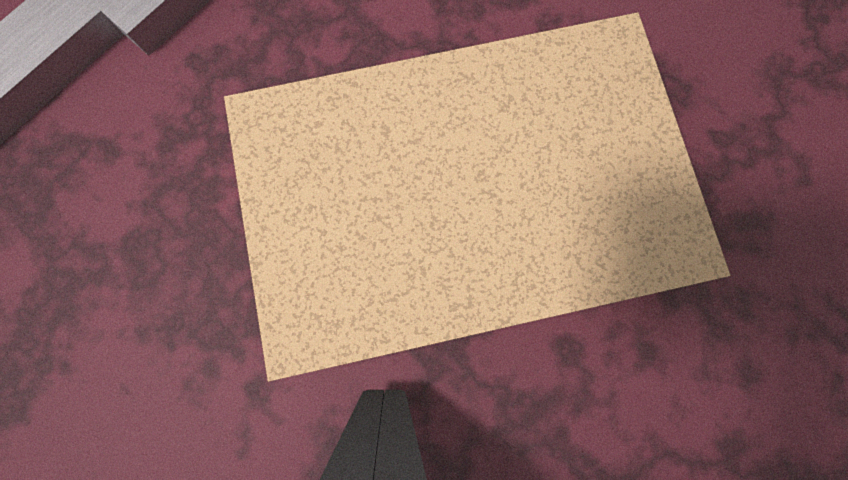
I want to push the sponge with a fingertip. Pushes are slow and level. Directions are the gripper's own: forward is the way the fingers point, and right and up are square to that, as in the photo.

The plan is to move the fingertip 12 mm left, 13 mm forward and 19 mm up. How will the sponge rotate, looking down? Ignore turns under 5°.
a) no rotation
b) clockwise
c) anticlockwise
b
